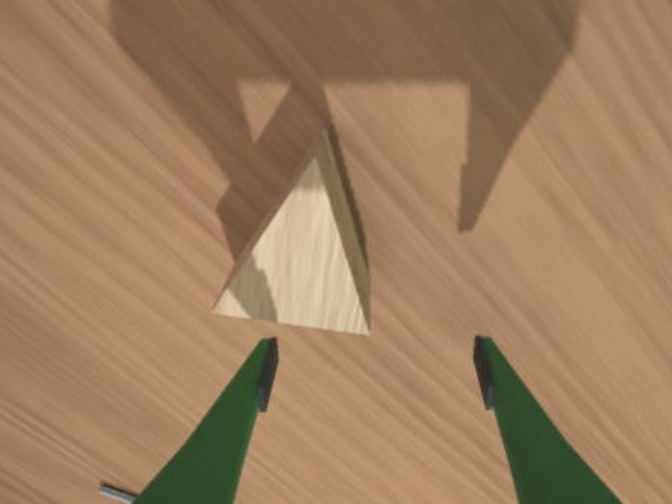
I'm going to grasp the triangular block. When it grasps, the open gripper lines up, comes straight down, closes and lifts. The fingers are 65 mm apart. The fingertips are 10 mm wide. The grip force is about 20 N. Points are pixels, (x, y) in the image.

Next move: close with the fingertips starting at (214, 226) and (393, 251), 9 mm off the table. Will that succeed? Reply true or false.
true
